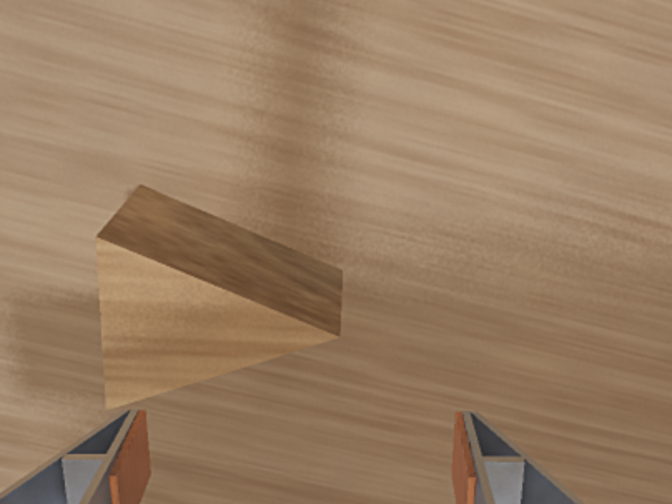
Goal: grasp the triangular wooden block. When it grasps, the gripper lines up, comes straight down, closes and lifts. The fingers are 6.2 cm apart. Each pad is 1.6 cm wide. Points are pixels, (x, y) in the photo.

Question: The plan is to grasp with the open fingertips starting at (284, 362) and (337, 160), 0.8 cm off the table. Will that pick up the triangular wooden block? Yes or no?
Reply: Yes
